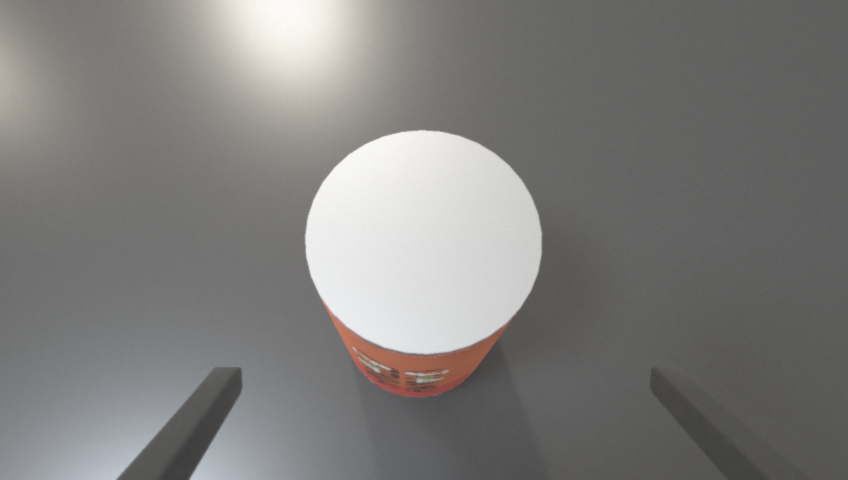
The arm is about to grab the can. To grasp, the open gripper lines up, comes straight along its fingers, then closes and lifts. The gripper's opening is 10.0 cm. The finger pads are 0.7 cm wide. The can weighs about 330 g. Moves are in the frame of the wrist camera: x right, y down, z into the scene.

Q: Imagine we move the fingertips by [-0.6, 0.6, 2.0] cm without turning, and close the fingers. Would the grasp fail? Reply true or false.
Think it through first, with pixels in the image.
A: Open fingertips: [239, 383] and [602, 382]
Their height above the table: 11.1 cm
Way in: clear.
Between the pads: nothing. They close 0.4 cm to the side of it.
Answer: true
